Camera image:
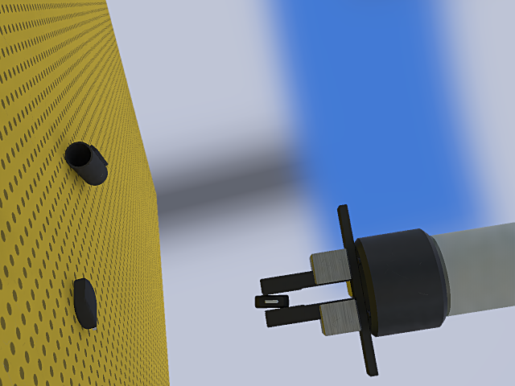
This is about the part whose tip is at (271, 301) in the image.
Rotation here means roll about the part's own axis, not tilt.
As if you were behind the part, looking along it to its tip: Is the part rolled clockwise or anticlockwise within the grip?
anticlockwise
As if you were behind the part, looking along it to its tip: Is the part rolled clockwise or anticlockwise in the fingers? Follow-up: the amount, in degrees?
anticlockwise, 8°
